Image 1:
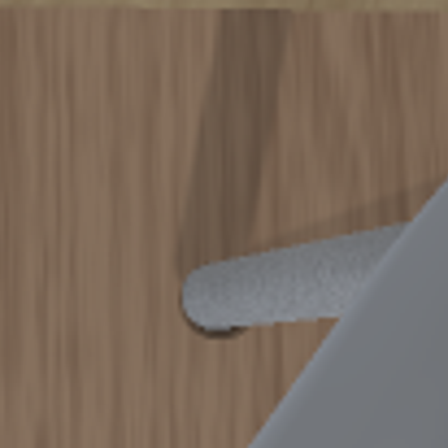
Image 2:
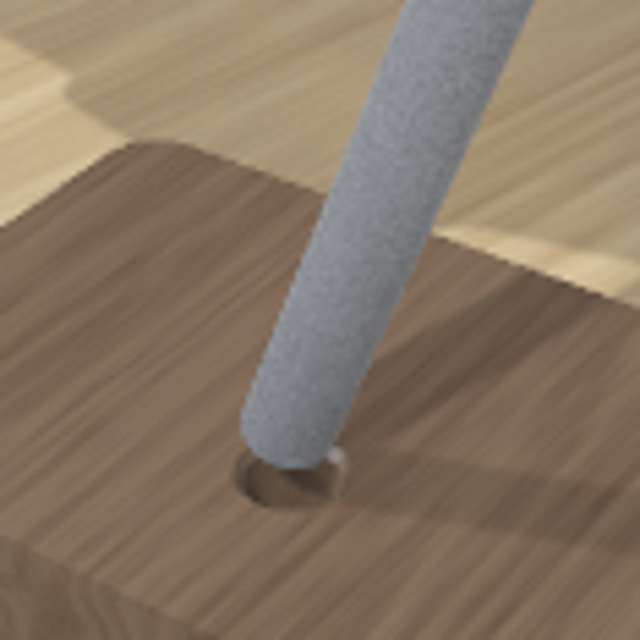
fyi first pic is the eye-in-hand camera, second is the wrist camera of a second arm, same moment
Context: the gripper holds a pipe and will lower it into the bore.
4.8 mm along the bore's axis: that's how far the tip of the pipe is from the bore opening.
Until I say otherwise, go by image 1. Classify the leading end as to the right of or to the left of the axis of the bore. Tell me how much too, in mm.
Left, 1 mm

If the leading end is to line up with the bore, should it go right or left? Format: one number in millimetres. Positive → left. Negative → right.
-1

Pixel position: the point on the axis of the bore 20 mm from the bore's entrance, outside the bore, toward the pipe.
[214, 283]

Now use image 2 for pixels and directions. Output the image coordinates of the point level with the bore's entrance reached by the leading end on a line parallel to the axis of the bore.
[287, 470]

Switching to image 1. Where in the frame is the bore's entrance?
[220, 300]

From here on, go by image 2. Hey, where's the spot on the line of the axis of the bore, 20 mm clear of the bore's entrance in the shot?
[293, 296]

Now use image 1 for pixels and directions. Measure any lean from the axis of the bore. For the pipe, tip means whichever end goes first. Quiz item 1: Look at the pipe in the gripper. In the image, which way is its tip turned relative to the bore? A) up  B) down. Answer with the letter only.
A

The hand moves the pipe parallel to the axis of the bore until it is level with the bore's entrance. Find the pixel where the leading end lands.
[215, 300]

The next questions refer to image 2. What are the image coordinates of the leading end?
[287, 429]

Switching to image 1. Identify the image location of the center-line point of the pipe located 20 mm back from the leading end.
[265, 288]

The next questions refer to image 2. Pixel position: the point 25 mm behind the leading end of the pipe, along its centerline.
[360, 256]

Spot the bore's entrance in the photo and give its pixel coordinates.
[292, 473]

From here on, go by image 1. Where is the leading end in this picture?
[214, 296]

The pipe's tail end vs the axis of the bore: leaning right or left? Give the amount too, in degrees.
Right, 20.9 degrees

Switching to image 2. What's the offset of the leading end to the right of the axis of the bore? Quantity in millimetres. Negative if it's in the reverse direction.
-1
